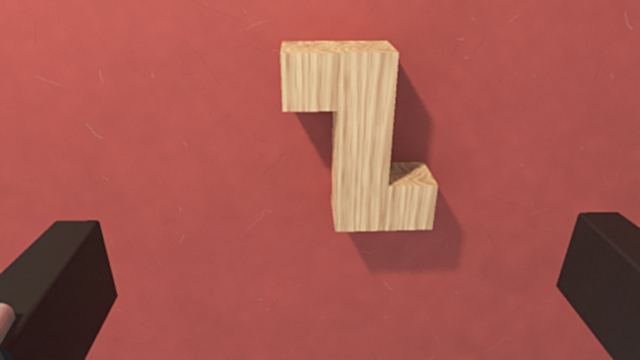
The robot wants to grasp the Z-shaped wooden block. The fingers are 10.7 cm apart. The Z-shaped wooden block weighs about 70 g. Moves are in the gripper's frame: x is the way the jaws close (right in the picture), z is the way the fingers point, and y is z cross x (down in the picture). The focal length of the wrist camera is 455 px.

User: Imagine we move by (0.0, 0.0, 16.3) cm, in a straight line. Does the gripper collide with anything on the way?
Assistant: Yes

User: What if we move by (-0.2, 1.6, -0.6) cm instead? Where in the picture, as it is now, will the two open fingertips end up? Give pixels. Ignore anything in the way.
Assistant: (104, 331) and (551, 319)
